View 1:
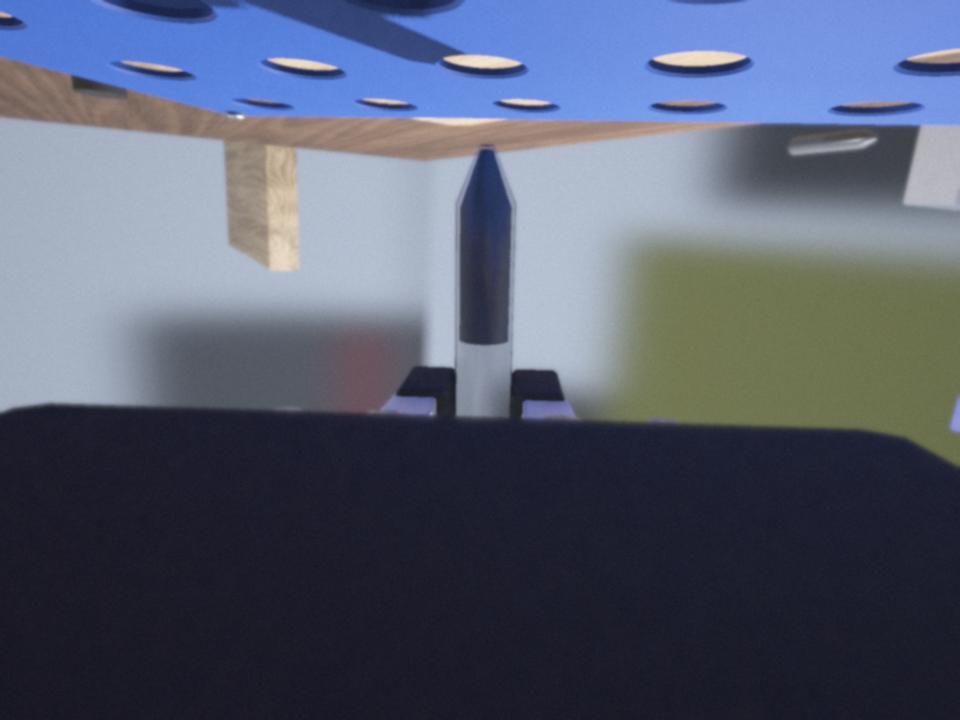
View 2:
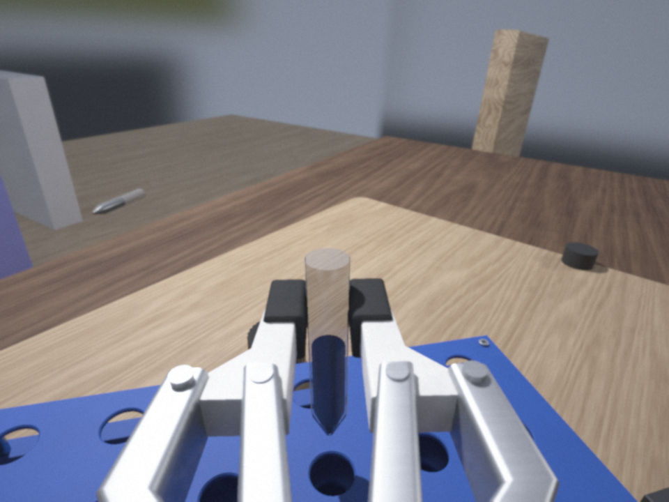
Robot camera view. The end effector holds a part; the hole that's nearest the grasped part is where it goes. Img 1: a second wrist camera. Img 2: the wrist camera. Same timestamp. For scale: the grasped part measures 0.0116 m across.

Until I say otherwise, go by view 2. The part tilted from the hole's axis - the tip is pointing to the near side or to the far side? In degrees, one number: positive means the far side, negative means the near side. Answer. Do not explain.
0
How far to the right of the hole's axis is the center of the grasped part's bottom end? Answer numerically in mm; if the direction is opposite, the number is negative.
-2
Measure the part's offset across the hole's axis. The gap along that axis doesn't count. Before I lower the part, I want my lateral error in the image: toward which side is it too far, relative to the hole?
The left.
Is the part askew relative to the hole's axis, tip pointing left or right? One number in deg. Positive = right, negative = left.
2
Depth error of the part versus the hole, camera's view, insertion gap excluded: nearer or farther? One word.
farther
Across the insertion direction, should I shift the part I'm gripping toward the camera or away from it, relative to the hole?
I should shift it toward the camera.
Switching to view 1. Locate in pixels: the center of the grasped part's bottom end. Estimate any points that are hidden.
(486, 145)
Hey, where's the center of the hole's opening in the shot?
(481, 68)
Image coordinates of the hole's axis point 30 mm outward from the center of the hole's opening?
(472, 247)
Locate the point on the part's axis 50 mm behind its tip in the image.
(482, 402)
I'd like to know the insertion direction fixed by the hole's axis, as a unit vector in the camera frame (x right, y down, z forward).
[0.06, -0.97, -0.25]
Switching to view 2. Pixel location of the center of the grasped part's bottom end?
(329, 432)
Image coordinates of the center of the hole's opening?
(332, 472)
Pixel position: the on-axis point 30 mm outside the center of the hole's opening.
(336, 408)
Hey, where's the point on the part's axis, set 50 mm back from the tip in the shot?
(328, 308)
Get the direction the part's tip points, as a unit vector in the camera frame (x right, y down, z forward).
[0.00, 0.88, 0.47]
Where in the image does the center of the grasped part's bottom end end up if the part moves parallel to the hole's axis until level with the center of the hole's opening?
(328, 454)
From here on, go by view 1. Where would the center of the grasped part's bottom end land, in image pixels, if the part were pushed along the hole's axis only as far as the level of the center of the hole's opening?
(490, 77)
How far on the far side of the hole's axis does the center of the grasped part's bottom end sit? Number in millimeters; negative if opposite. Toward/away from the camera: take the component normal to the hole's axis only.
6
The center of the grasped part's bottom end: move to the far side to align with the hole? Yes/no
No
